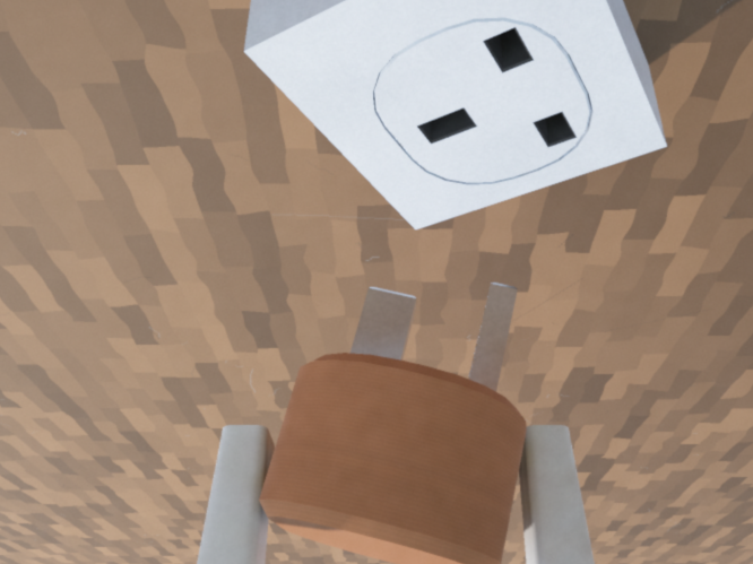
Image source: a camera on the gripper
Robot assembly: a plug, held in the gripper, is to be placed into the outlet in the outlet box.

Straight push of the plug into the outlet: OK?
No. Tilt the plug's tail end 15° right and 7° closer to the camera, pivoting on its leading end. Turn it 30° counterclockwise, as seen from its tail end. Move the plug 9.6 mm right and 4.5 mm closer to the camera. Then guide it straight in.

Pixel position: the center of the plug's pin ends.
(437, 304)

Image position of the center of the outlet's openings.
(483, 111)

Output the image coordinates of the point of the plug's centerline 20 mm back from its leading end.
(409, 421)

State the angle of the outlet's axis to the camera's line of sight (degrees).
47

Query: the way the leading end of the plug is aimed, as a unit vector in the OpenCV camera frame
[0.24, -0.90, 0.36]

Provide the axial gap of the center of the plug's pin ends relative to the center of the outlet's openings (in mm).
37.2

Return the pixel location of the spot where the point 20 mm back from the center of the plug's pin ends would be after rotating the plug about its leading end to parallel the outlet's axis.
(441, 420)

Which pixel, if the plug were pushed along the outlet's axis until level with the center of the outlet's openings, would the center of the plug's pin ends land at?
(432, 132)

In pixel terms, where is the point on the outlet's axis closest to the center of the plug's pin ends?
(497, 287)
